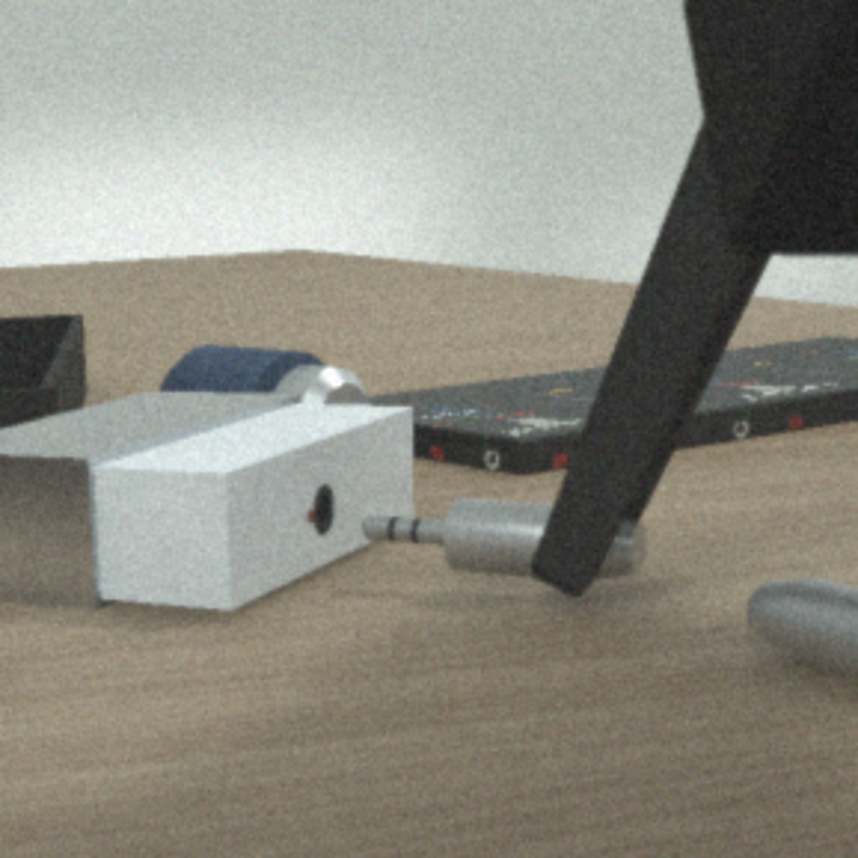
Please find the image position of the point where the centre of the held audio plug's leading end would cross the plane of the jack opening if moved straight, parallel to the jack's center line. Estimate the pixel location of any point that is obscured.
(307, 523)
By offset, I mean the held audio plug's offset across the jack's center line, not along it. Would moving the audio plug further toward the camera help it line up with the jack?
No
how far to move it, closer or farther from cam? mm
farther, 6 mm
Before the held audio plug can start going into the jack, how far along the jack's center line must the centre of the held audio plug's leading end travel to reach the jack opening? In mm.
9 mm
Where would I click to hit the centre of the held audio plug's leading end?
(365, 527)
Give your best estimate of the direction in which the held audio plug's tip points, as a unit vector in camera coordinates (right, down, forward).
[-0.85, -0.08, 0.53]
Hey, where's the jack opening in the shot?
(323, 509)
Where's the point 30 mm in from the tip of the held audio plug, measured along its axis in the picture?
(570, 543)
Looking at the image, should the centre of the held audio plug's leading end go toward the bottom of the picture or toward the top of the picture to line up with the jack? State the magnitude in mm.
Up, 2 mm
